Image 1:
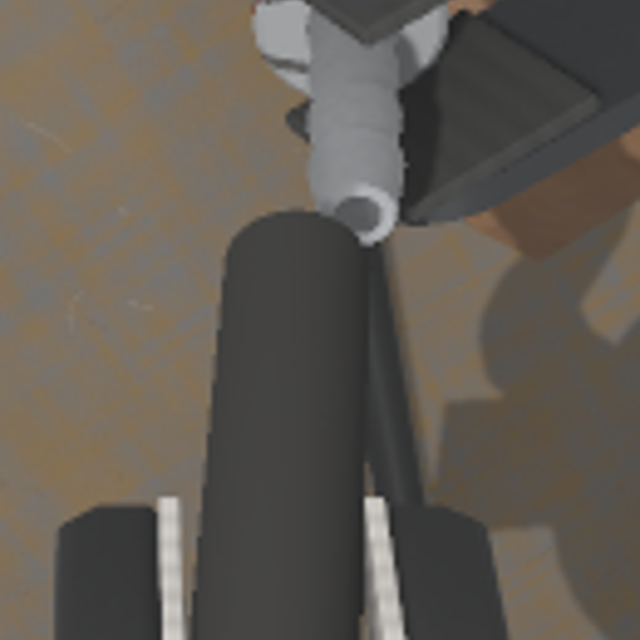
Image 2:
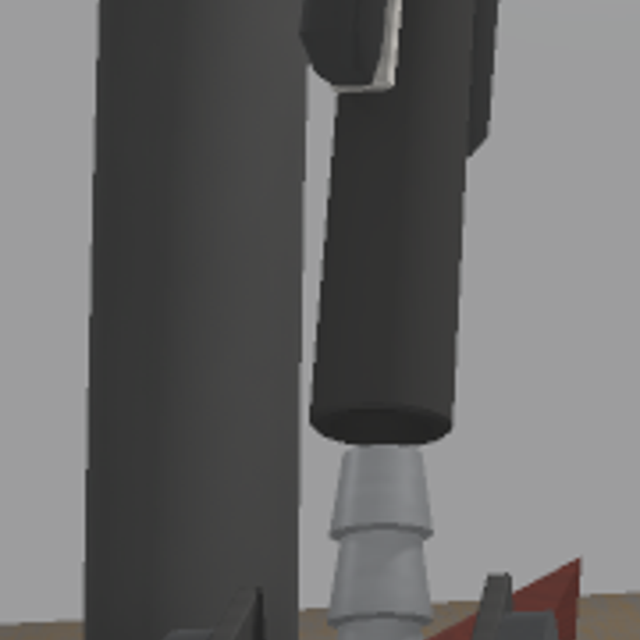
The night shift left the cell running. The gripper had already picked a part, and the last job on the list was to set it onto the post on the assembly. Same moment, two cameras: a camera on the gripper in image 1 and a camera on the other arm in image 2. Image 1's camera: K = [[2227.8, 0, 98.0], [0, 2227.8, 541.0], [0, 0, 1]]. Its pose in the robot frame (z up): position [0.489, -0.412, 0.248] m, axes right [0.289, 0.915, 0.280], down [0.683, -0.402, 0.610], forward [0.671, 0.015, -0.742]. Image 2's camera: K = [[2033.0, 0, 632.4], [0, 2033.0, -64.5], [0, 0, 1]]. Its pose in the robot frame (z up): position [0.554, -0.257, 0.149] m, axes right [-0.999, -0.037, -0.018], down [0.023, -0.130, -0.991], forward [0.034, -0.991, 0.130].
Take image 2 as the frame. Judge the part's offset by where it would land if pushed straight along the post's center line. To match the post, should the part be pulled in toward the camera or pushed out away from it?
Pulled in
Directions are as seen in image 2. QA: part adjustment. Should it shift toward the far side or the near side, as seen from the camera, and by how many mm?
Near side, 4 mm
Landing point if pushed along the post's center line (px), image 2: (379, 472)
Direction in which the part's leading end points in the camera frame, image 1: [0.10, -0.71, 0.69]
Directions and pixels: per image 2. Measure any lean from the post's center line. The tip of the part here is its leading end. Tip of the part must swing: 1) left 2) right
2
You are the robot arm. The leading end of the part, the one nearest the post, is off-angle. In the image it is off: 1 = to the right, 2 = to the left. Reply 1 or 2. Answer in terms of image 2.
2
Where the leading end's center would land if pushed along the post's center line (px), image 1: (297, 237)
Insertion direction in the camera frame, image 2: [0.04, 0.88, -0.48]
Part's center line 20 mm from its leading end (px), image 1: (284, 483)
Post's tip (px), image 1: (357, 215)
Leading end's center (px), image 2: (380, 428)
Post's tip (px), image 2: (382, 455)
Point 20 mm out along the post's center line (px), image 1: (364, 437)
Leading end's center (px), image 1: (297, 265)
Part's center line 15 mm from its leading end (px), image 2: (395, 212)
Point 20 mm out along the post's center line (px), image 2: (388, 156)
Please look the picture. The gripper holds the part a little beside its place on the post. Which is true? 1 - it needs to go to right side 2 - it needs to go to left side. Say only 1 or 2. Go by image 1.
1
